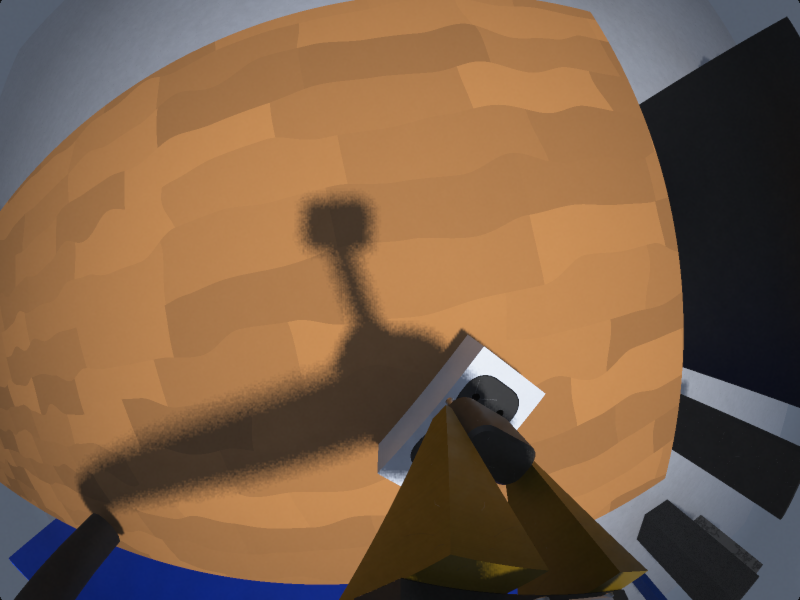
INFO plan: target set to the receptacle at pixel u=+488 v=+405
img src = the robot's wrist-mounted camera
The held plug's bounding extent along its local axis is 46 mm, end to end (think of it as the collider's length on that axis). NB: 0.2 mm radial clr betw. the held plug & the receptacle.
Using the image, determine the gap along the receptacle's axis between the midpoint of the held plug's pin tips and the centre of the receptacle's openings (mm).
11.8

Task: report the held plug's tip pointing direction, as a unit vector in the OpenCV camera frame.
[-0.11, -0.11, 0.99]

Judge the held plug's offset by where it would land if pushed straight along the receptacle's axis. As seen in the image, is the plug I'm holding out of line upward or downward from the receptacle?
upward

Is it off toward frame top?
Yes

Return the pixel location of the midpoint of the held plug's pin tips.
[463, 409]

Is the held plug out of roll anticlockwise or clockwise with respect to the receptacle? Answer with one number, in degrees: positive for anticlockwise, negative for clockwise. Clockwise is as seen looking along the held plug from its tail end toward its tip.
2

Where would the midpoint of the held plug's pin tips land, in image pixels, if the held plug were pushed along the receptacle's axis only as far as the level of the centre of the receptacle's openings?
[458, 400]

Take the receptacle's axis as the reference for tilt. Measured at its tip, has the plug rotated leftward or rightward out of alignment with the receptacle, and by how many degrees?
Leftward, 4°

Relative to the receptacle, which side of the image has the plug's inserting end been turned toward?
Left

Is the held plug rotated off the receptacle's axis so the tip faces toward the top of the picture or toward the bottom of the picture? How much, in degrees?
2 degrees up

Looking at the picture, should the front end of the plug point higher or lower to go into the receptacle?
lower

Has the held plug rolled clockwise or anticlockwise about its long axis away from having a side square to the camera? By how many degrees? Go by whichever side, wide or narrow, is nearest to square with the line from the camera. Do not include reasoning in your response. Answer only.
21 degrees anticlockwise
